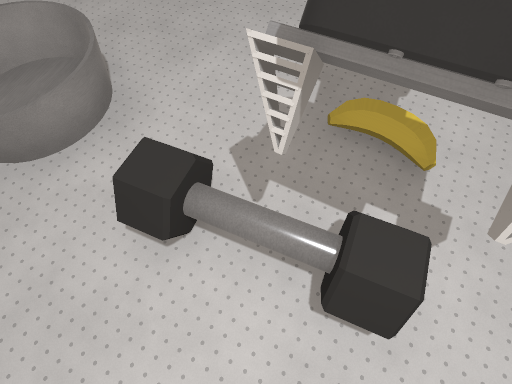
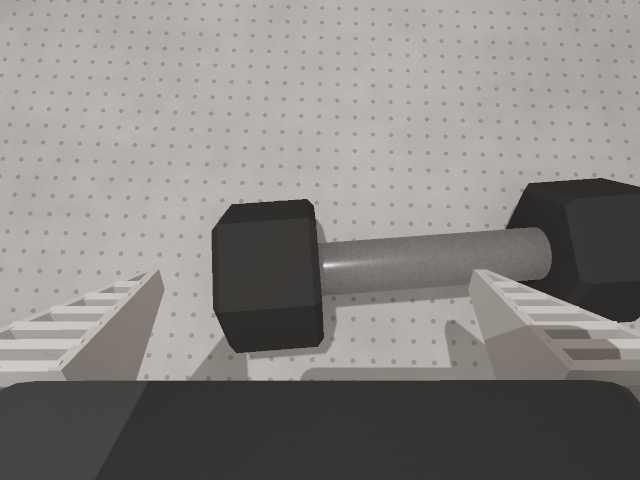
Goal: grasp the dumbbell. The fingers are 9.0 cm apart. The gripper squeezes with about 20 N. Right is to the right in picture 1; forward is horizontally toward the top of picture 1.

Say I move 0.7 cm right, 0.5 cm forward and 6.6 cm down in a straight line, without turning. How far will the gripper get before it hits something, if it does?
All the way
